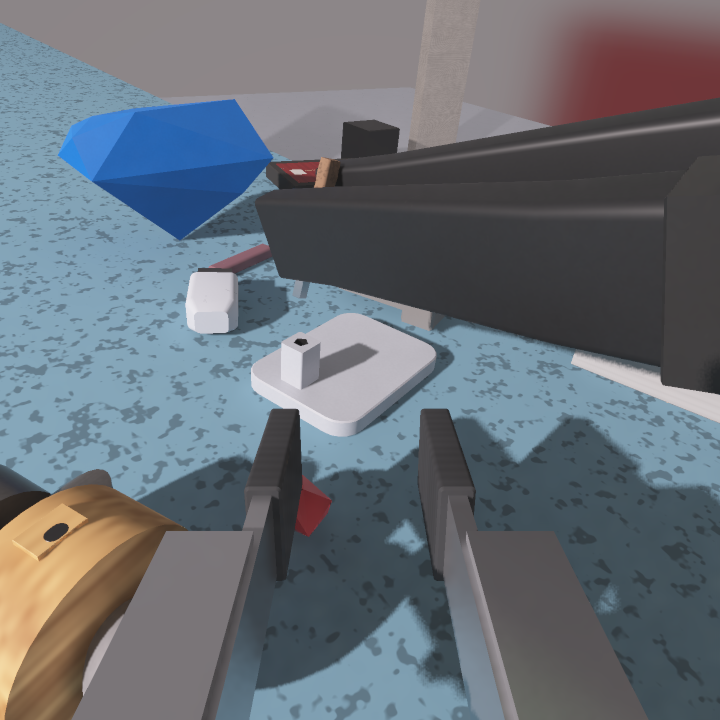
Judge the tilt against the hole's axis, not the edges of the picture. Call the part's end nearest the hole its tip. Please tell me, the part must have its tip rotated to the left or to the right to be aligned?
To the right.
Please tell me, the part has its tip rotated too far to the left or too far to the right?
Too far to the left.
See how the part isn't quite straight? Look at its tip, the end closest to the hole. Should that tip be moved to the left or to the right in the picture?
Right
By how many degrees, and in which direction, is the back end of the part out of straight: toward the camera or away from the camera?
11°, away from the camera
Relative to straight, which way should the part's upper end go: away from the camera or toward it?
Its upper end should go toward the camera.
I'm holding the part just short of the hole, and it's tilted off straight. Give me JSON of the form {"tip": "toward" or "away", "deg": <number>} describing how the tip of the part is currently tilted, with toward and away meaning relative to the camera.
{"tip": "toward", "deg": 11}
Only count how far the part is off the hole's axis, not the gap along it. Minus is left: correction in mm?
1.1 mm
